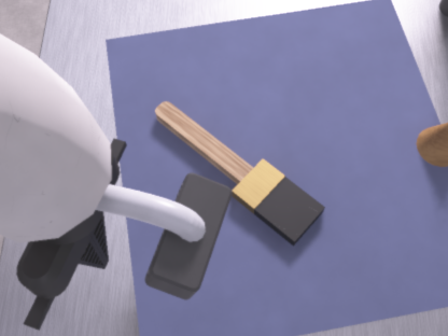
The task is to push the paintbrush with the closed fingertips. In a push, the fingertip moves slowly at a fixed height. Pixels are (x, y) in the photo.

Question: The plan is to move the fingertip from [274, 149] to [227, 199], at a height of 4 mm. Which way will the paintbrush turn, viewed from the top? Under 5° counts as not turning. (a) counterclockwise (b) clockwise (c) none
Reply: b
